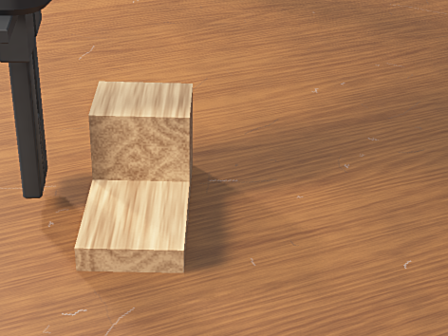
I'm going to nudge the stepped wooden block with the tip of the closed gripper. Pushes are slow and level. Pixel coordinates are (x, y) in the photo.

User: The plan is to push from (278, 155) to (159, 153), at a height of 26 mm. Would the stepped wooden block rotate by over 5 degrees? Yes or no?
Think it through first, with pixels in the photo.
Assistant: In the photo, it goes mostly left.
The center of mass is at (141, 163). Projected to the push's height, it's at (141, 153).
The push's line passes through the center of mass.
Pushing left, through the center of mass, slides it with almost no turn.
Answer: No
